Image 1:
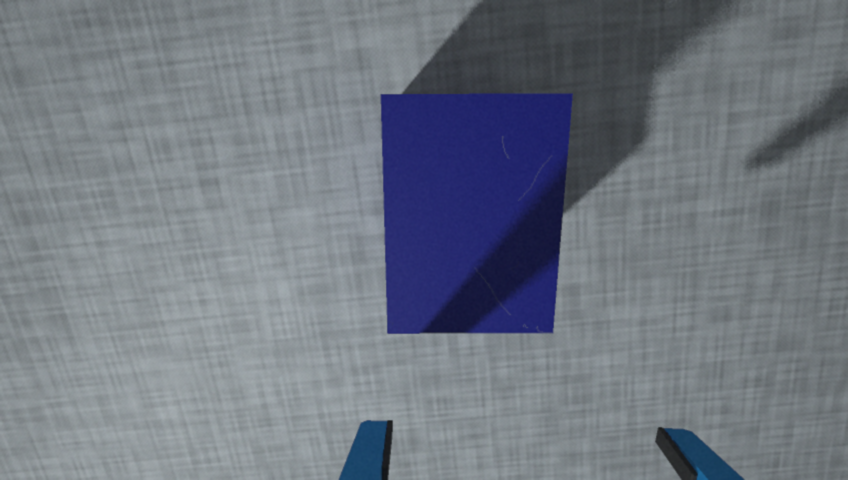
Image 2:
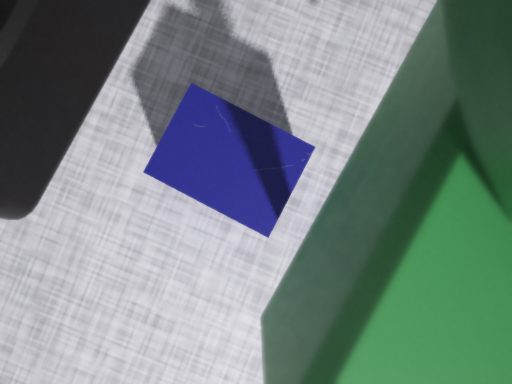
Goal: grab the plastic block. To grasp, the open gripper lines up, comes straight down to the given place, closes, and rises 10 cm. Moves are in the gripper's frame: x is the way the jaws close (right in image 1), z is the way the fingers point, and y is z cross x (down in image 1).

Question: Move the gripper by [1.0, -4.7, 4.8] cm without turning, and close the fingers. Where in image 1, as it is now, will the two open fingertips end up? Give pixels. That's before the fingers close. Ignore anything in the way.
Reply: [433, 211] and [638, 217]

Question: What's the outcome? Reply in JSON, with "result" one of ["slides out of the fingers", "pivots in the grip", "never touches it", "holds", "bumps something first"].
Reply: {"result": "bumps something first"}

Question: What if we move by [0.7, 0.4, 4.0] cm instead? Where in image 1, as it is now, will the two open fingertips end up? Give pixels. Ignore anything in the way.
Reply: [421, 360] and [618, 365]

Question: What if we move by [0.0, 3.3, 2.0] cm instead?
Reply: [395, 472] and [607, 477]

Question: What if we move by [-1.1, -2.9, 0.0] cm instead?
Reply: [347, 321] and [629, 328]

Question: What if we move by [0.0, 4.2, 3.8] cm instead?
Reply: [398, 455] and [585, 459]

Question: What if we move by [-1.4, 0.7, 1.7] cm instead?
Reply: [350, 407] and [578, 413]

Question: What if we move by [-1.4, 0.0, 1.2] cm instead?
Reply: [347, 397] and [587, 404]
